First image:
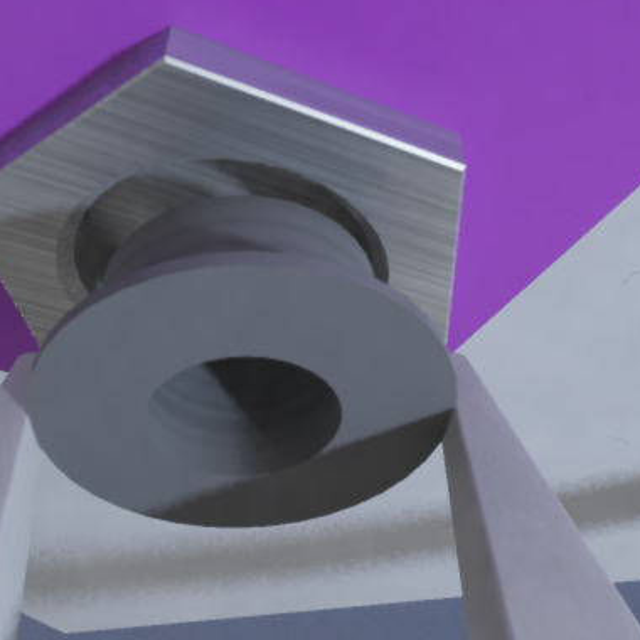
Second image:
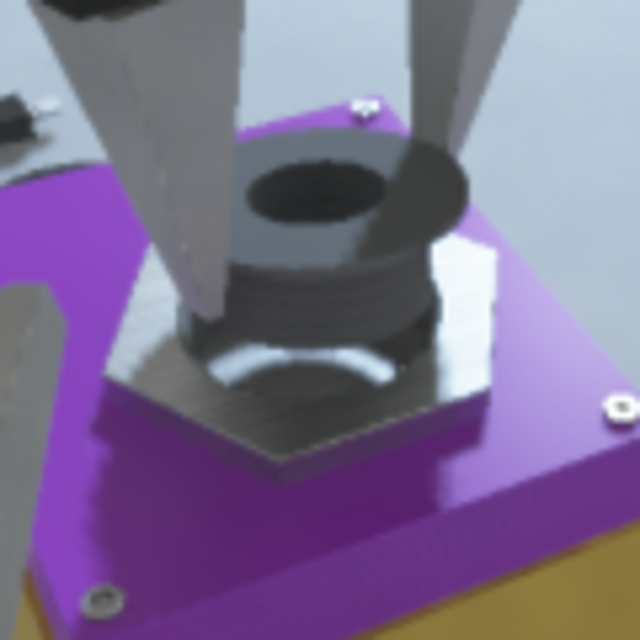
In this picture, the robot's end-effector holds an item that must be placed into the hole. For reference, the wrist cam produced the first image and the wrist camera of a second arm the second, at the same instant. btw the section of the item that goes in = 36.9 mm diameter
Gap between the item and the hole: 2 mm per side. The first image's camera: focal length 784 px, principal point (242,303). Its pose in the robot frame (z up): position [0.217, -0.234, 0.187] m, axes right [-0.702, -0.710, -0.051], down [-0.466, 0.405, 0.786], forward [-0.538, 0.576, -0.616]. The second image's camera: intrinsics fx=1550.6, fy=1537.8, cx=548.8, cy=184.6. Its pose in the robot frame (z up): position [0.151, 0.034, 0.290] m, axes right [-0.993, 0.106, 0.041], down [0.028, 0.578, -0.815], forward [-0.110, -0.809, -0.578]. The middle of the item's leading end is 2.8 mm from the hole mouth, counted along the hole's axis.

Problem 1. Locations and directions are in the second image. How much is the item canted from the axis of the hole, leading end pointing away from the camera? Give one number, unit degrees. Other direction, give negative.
-8
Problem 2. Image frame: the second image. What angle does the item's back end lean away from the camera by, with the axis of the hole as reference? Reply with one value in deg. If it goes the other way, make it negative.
8
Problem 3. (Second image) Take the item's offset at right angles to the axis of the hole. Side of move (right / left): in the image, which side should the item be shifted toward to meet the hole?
Left
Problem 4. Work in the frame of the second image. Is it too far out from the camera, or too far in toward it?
Too far out from the camera, 0.9 mm.
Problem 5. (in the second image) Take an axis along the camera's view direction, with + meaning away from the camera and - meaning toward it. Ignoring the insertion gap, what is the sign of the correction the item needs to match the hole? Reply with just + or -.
-
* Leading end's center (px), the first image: (239,304)
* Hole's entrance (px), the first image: (221,283)
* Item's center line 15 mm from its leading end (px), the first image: (242,392)
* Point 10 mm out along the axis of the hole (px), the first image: (216,343)
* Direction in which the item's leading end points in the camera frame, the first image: [-0.03, -0.71, 0.71]
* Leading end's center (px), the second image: (325,292)
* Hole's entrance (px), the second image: (310,308)
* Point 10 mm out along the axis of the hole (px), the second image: (307,263)
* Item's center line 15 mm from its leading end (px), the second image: (318,215)
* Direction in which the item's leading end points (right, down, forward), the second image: [0.00, 0.89, 0.46]
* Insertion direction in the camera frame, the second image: [-0.04, 0.82, 0.58]
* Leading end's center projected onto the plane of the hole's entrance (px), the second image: (326,304)
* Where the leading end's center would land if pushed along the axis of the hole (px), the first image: (240,289)
